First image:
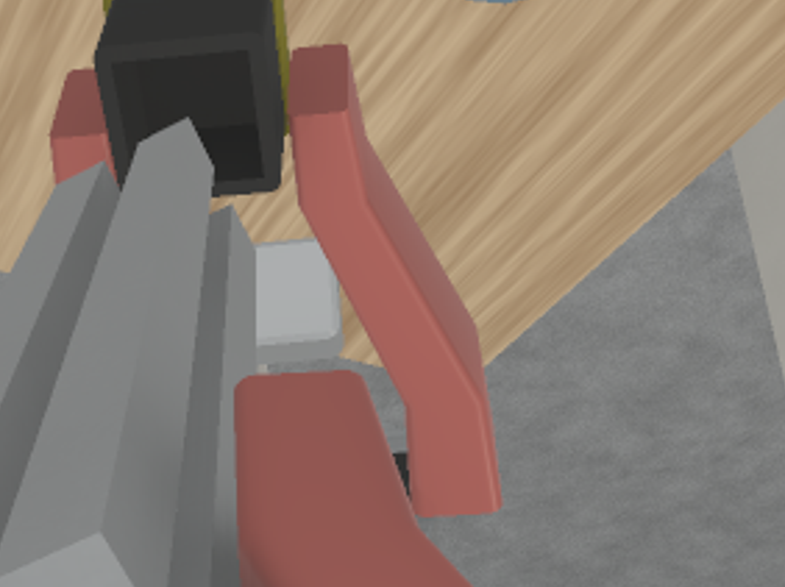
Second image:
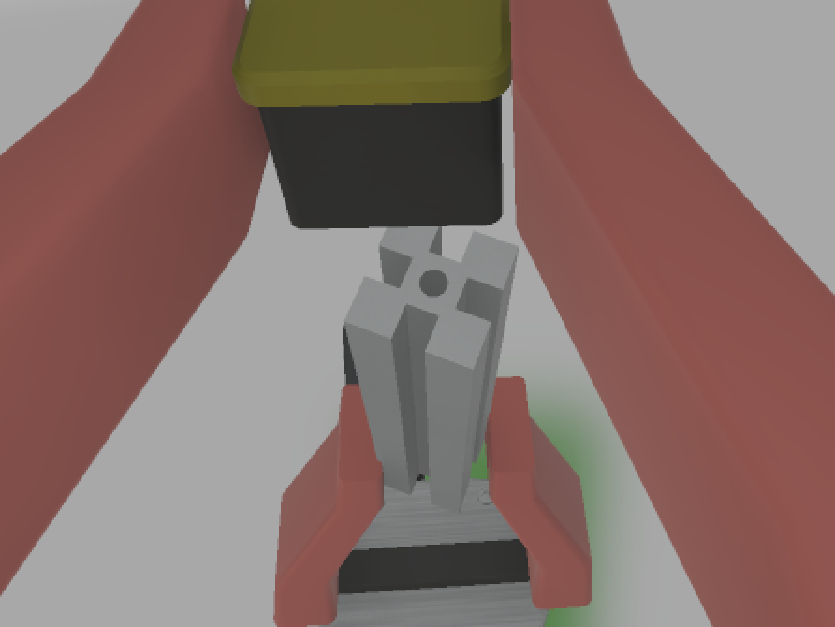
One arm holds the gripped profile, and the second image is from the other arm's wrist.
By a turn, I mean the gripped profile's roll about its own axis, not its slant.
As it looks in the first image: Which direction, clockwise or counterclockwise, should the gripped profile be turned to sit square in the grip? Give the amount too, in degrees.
23.4 deg clockwise
